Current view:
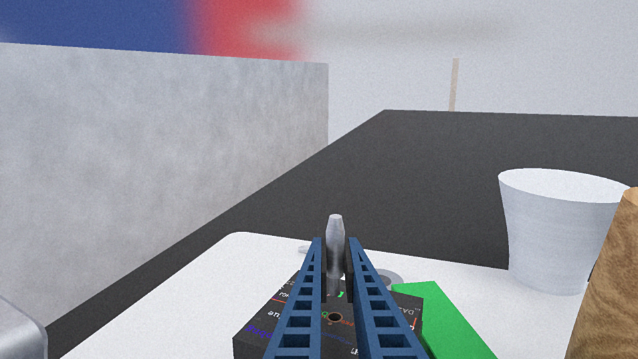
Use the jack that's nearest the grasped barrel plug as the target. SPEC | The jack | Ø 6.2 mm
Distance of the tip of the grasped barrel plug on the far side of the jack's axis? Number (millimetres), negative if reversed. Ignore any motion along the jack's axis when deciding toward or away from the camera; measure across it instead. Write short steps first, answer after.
Tip at x=334, y=294, jack at x=334, y=317
Gap along the axis ≈ 10.8 mm
Pushed straight in, it lands at x=334, y=314
Its miss has a component of 3.0 px away from the camera
Scale that way ≈ 1.29 px/mm
Offset = 3.0 / 1.29 = 2.3 mm
Answer: 2.3
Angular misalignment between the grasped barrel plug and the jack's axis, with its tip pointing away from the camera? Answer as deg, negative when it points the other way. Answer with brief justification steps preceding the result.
Tip at x=334, y=294
30 mm back along its center line: x=335, y=237
If it were straight, that would be at x=335, y=237
The difference has a component of 0.0 px away from the camera
At about 0.93 px/mm, that's 0.0 / 0.93 = 0.0 mm
Its top leans asin(0.0 / 30) = 0° that way
Answer: 0
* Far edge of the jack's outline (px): x=334, y=313
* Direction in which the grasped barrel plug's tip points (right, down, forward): [0.00, 0.96, 0.27]
